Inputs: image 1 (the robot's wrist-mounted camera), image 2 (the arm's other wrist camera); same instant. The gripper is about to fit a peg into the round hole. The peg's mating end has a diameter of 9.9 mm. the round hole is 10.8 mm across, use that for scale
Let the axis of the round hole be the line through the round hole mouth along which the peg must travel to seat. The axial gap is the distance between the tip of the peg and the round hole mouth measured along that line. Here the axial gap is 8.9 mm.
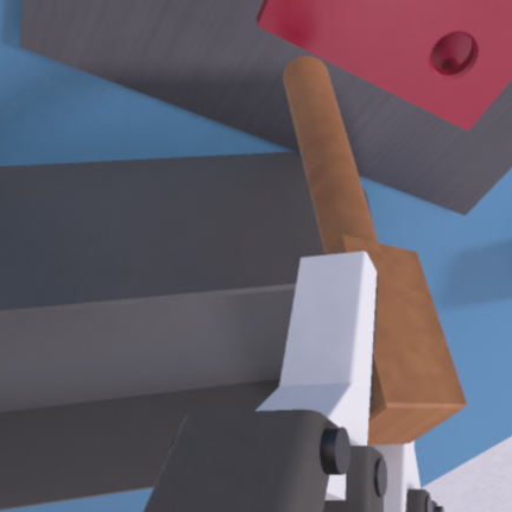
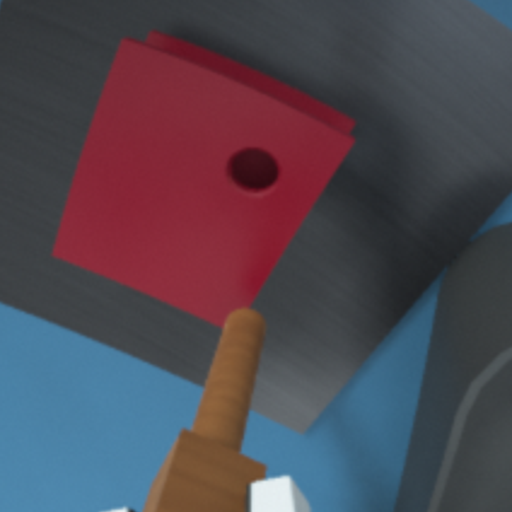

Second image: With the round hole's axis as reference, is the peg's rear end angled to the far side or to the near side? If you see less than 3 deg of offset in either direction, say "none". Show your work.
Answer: Tip at x=246, y=324
50 mm back along its center line: x=210, y=461
If it were straight, that would be at x=200, y=474
The difference has a component of 14.7 px to the near side
At about 3.58 px/mm, that's 14.7 / 3.58 = 4.1 mm
Its rear end leans asin(4.1 / 50) = 5° that way, so its tip points to the far side
Answer: near side
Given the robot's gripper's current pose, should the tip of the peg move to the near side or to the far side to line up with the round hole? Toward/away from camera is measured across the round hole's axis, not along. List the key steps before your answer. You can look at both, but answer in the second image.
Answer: The second image: tip at x=246, y=324, round hole at x=253, y=172
The first image: tip at x=305, y=74, round hole at x=453, y=56
Let g be the gap along the axis, d the offset away from the second image's camera, and s the offset to the right in the second image
s ≈ 11.4 mm
In the second image it looks 34.1 mm out along the axis: 0.34 g + 0.93 d - 0.12 s = 34.1
In the first image it looks -11.1 mm out along the axis: 0.59 g - 0.63 d + 0.5 s = -11.1
Solving: g = 8.8 mm, d = 34.9 mm
Answer: near side
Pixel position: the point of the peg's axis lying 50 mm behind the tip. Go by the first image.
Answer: x=353, y=255
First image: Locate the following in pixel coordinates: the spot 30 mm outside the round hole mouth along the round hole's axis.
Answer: x=485, y=139
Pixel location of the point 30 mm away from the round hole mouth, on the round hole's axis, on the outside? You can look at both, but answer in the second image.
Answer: x=226, y=222
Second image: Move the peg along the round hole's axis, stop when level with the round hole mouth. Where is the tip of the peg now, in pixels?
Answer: x=252, y=305
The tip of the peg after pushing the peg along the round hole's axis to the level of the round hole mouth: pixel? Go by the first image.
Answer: x=301, y=50
